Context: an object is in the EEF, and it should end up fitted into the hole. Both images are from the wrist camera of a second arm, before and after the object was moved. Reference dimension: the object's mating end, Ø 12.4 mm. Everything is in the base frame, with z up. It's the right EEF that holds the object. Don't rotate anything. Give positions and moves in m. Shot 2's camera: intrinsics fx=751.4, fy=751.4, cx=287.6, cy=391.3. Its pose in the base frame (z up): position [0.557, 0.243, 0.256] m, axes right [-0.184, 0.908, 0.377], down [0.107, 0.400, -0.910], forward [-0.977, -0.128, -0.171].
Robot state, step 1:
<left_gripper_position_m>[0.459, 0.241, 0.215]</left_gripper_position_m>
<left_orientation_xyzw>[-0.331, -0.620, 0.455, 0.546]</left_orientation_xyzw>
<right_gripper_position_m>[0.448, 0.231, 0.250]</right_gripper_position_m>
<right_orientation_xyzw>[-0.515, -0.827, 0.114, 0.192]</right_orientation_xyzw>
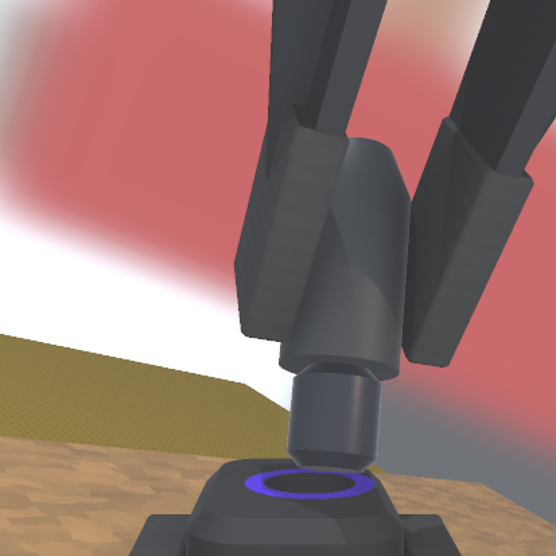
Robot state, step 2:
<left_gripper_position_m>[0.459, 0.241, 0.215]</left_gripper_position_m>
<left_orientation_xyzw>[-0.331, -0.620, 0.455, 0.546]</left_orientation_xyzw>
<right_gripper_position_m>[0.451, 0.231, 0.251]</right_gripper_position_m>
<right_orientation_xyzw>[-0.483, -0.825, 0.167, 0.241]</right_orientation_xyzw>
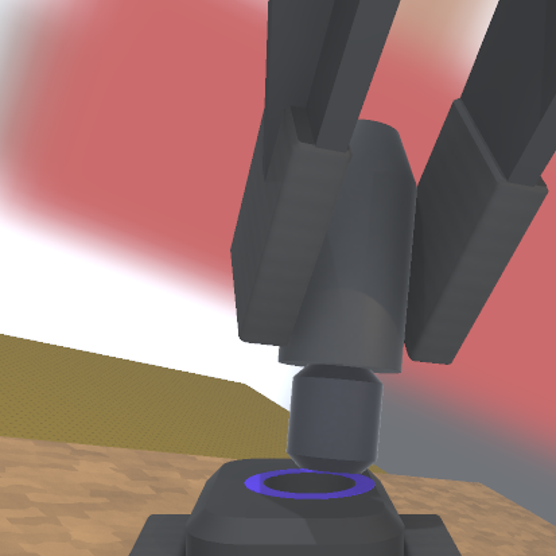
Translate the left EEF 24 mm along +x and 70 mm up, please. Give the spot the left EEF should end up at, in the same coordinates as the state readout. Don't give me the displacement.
[0.483, 0.241, 0.285]
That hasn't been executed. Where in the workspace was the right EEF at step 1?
[0.448, 0.231, 0.250]
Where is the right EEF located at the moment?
[0.451, 0.231, 0.251]
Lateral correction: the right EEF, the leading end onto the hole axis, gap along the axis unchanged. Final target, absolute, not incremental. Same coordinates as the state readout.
[0.452, 0.229, 0.250]
